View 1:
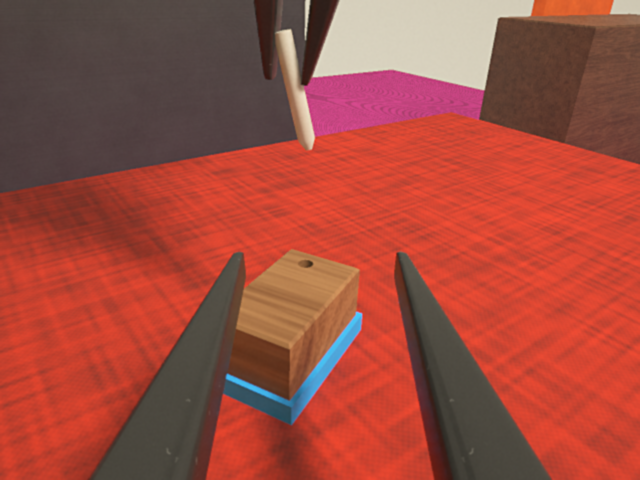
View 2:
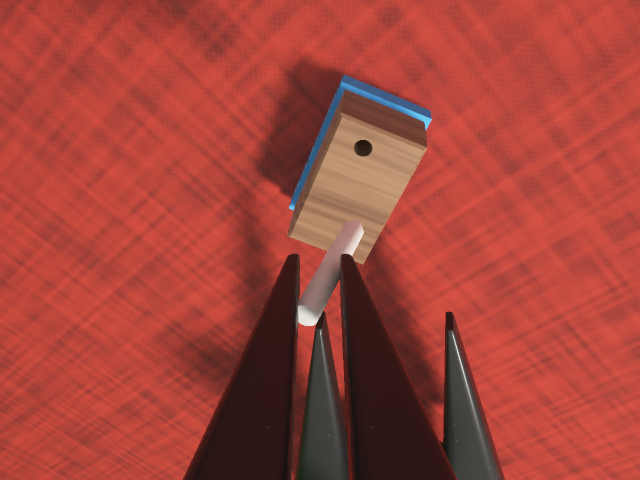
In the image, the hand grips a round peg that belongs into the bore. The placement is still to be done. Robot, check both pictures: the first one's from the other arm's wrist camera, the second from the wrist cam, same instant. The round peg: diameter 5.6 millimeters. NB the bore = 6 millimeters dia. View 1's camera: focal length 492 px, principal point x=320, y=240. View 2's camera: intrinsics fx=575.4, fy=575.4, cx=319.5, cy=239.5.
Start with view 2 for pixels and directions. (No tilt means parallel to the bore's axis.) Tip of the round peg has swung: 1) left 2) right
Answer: 2
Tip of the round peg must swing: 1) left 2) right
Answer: 1
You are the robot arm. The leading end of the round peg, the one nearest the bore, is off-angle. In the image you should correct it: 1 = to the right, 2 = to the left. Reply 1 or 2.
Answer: 2
